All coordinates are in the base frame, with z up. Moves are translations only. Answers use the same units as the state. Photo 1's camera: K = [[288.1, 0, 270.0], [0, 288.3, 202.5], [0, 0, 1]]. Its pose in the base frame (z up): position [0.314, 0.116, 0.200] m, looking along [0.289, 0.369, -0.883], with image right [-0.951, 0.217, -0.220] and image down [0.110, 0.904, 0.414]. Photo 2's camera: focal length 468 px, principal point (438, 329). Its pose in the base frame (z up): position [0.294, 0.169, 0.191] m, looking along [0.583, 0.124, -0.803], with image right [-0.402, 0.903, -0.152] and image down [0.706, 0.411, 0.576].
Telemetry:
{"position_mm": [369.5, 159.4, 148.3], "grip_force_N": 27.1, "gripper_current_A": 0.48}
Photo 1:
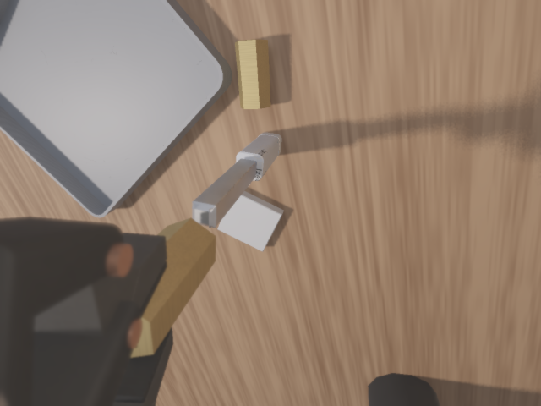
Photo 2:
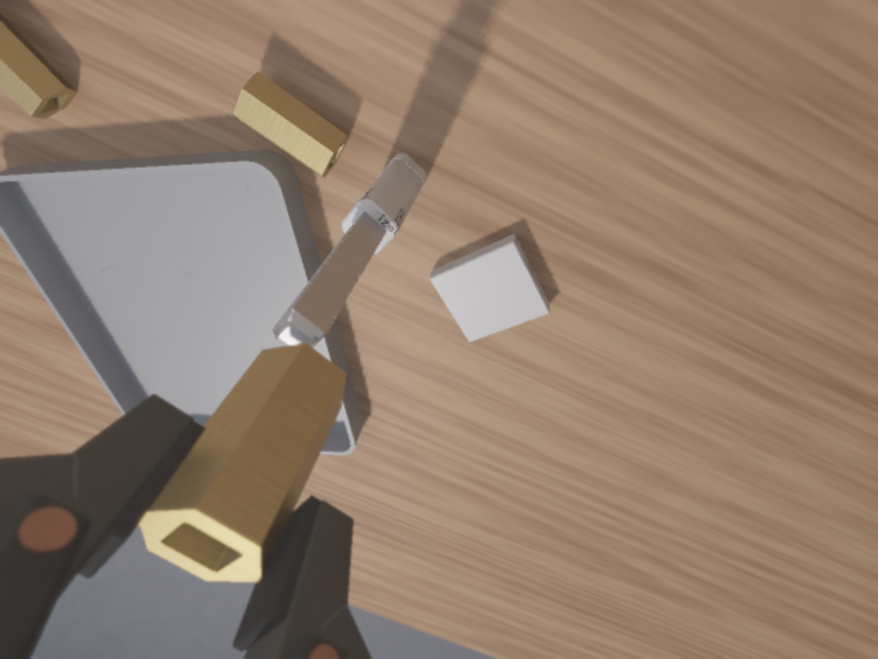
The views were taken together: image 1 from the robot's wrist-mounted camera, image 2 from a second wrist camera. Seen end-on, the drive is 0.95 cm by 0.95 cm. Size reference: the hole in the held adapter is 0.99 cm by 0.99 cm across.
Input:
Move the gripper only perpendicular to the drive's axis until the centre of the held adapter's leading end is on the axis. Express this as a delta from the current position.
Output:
[-1.9, -5.9, 0.0]
